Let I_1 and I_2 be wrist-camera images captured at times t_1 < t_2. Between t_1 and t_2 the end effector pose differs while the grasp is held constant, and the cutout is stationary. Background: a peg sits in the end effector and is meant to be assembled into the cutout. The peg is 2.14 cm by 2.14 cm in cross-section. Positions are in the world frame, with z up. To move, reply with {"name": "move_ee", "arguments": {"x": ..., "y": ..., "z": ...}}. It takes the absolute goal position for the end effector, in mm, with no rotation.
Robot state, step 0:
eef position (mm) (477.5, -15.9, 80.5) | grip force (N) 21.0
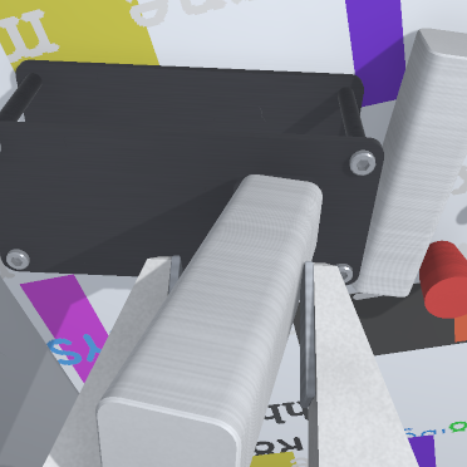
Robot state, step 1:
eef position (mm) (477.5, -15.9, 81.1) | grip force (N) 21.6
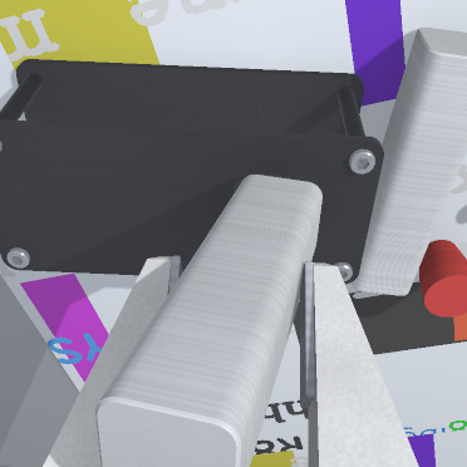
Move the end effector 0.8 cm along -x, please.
{"name": "move_ee", "arguments": {"x": 469.5, "y": -15.9, "z": 81.1}}
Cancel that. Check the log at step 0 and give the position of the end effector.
(477.5, -15.9, 80.5)
